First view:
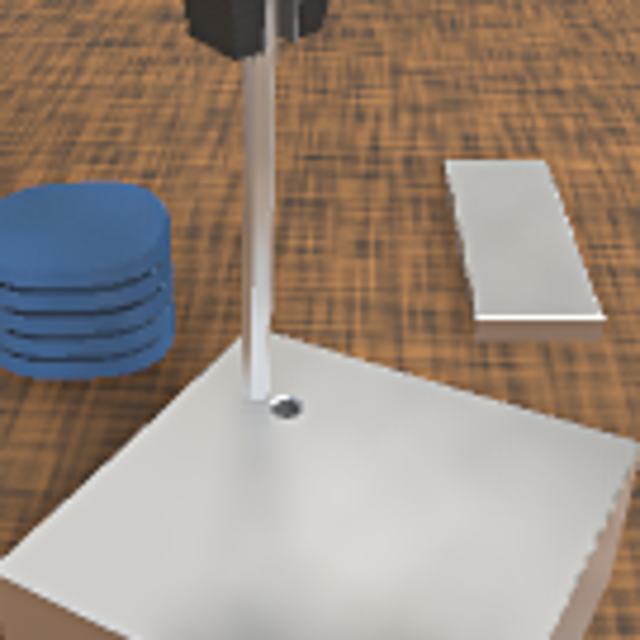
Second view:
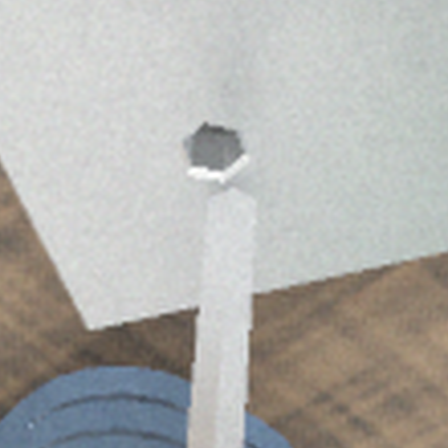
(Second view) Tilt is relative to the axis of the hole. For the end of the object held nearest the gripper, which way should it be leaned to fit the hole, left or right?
right
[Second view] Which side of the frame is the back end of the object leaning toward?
Left
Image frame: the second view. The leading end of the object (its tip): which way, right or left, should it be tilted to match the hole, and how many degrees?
Left, 3°
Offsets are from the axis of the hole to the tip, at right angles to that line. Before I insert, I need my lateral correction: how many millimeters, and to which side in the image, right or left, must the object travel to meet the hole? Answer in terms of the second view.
1.6 mm, left
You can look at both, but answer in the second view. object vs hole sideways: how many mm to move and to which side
1.6 mm, left
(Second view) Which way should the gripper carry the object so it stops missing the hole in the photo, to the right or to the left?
It should carry it to the left.
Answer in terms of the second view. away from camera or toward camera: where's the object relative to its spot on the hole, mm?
away from camera, 5.7 mm
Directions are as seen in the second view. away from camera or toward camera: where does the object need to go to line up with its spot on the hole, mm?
toward camera, 5.7 mm
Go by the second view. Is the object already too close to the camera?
No
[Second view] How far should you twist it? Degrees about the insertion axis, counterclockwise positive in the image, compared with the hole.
+18
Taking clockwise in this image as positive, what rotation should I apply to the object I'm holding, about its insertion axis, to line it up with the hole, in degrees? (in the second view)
-18°
